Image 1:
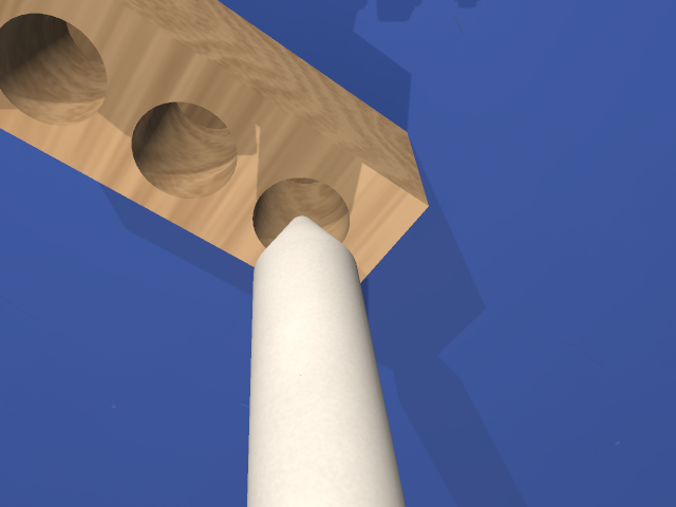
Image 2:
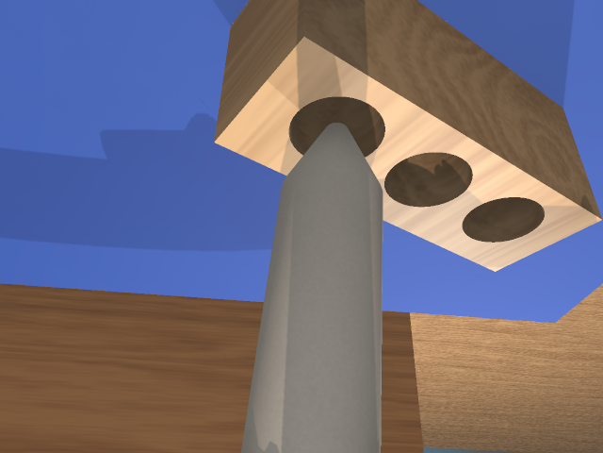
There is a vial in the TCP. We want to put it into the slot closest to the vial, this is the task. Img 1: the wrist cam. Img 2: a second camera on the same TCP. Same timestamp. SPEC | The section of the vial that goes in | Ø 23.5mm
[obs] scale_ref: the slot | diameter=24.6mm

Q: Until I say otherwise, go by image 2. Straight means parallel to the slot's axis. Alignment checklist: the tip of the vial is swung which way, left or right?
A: right

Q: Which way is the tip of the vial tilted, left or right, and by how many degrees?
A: Right, 4 degrees

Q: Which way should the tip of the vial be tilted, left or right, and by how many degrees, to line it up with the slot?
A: Left, 4 degrees

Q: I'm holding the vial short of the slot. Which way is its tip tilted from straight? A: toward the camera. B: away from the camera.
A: B

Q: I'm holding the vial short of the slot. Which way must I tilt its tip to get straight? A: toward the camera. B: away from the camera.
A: A

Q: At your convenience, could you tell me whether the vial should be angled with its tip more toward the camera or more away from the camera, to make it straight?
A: Toward

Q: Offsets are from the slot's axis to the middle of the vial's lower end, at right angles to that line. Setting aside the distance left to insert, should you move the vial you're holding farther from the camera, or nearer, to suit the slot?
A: Farther

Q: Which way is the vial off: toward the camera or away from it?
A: Toward the camera, 1.0 mm.
